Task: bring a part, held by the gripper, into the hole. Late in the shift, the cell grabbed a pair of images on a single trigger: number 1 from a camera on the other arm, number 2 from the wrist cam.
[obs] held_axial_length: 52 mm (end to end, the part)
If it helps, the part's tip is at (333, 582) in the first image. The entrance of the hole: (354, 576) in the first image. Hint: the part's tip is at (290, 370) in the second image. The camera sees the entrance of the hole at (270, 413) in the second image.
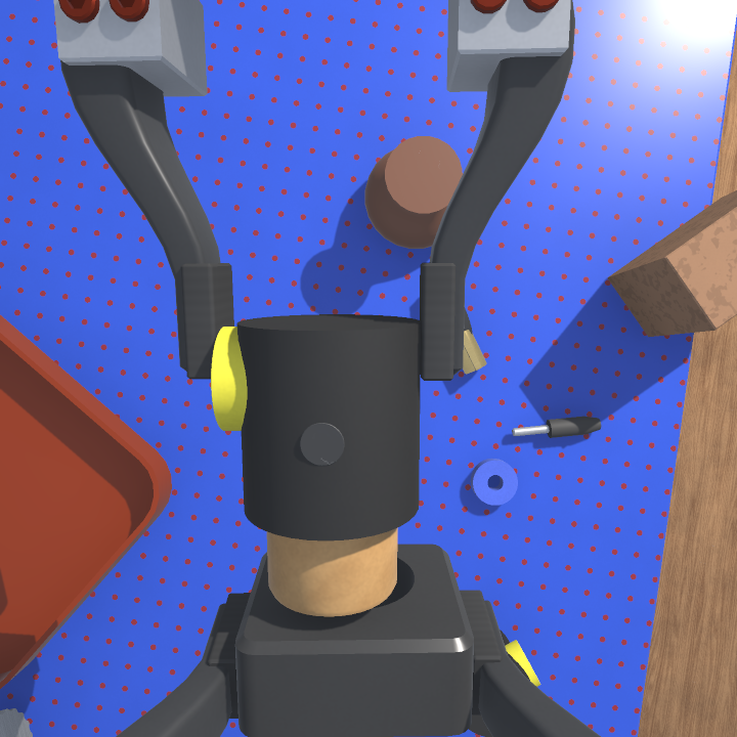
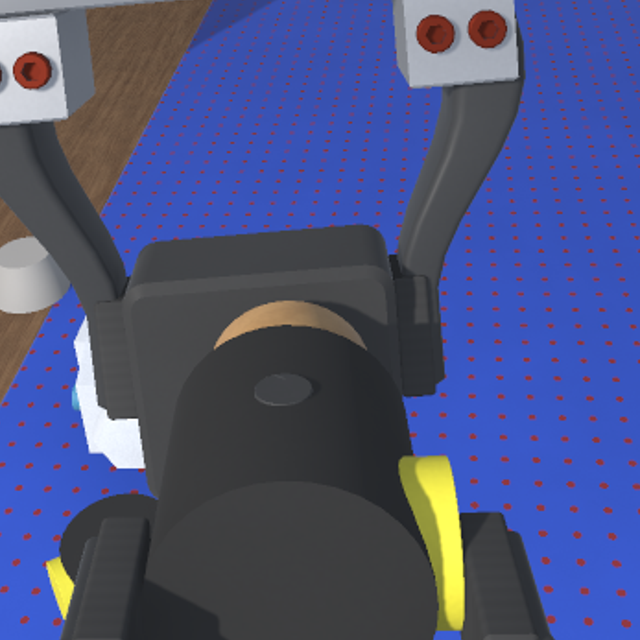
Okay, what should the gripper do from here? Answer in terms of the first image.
Shift the part 4.5 mm to the right and 9.8 mm away from the viewer. Then slide it straight in.
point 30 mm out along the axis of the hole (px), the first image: (353, 443)
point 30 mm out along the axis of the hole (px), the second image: (265, 531)
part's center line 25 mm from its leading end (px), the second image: (289, 465)
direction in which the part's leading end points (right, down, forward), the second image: [0.02, -0.26, 0.96]
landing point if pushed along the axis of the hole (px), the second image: (290, 357)
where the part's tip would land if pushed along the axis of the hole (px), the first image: (333, 601)

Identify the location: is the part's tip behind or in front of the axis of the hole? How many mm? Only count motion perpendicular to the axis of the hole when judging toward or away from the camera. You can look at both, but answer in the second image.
10.4 mm in front
